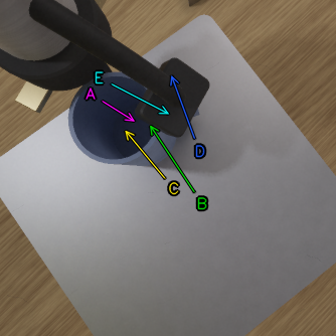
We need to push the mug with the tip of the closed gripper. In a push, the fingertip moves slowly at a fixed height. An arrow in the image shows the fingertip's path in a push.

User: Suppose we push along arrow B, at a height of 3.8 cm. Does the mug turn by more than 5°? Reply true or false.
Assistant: true
